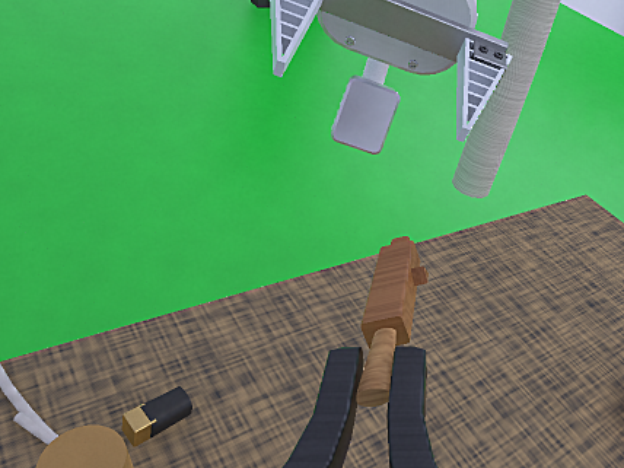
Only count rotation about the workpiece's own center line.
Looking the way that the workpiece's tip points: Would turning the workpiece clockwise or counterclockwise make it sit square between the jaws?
Clockwise
